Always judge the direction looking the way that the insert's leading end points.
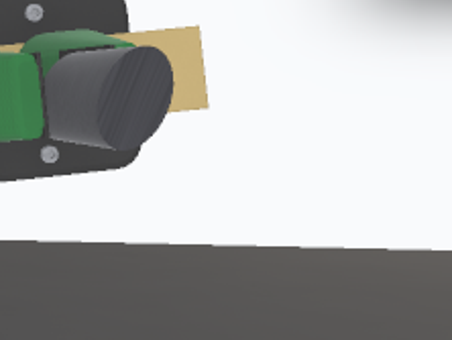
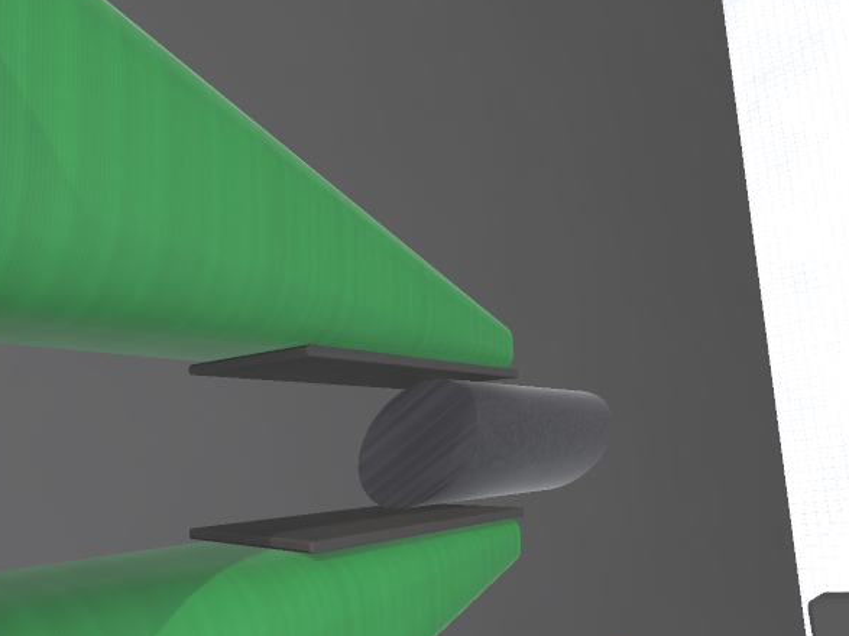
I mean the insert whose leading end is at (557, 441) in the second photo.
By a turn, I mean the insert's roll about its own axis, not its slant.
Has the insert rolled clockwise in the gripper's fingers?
no

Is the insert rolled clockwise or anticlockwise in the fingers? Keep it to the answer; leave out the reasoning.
anticlockwise

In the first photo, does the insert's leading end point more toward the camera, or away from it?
toward
